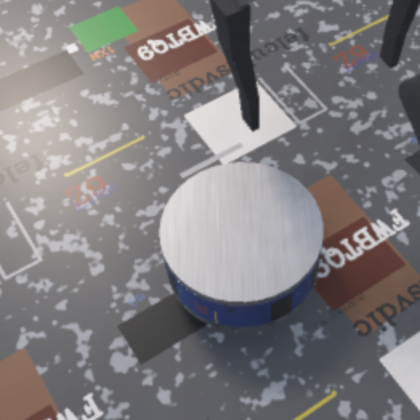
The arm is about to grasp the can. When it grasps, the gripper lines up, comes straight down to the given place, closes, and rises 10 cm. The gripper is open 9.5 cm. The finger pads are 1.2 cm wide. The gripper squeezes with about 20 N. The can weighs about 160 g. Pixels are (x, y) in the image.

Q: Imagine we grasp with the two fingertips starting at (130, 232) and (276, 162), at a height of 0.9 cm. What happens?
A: A finger catches its edge, and pushes it aside.
